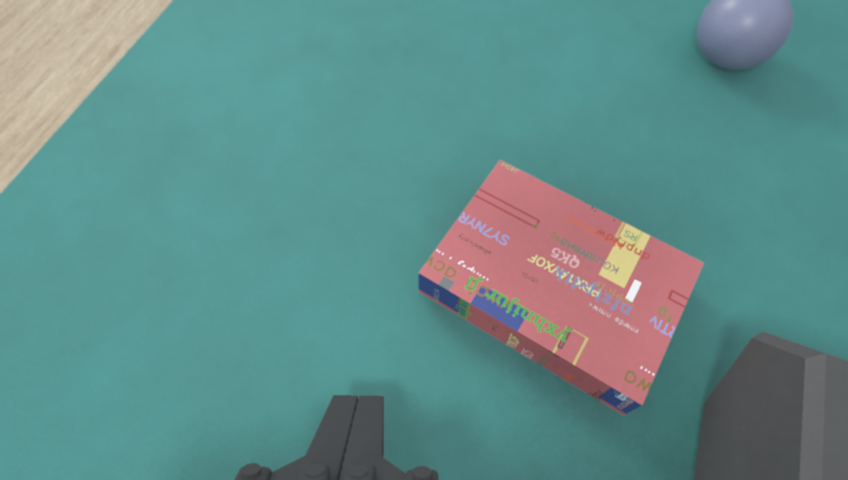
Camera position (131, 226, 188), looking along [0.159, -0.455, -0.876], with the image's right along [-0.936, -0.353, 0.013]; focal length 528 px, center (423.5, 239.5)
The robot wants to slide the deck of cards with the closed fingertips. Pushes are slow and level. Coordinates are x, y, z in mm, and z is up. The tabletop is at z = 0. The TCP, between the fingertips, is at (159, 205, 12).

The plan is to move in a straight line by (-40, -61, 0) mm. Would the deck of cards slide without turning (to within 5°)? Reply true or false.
true

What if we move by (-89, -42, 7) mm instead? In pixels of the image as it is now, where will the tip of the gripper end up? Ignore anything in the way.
(666, 395)

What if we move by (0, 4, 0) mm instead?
(353, 435)

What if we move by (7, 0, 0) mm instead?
(337, 415)
